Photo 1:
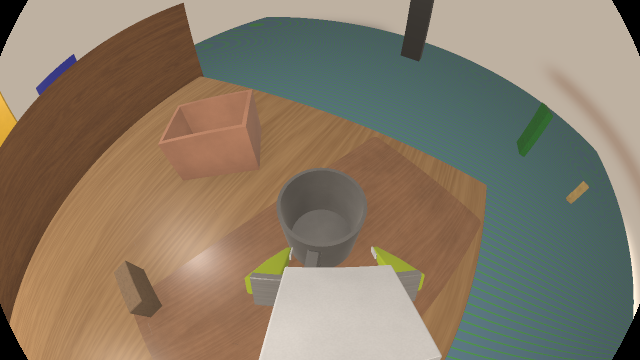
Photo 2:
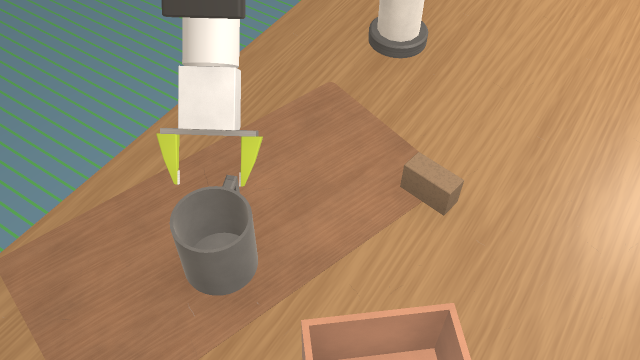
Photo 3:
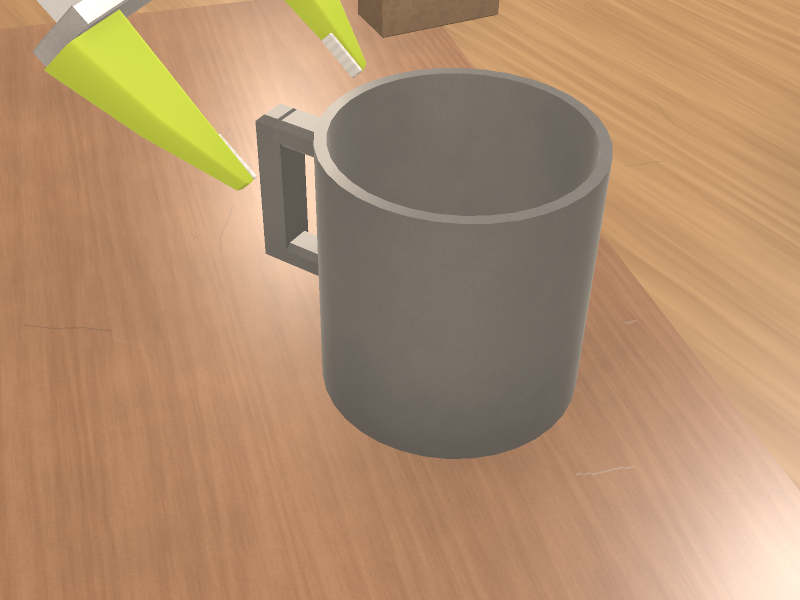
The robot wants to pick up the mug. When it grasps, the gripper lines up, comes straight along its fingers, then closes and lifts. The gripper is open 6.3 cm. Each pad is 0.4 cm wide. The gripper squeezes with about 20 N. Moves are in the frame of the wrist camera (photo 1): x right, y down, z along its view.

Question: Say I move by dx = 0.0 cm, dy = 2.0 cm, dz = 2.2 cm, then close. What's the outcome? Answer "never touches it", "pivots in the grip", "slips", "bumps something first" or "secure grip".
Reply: secure grip

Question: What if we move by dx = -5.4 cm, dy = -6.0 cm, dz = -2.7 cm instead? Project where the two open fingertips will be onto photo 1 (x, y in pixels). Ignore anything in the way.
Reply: (212, 174) and (300, 174)

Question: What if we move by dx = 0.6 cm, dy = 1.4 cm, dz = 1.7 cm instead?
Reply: (302, 258) and (372, 257)
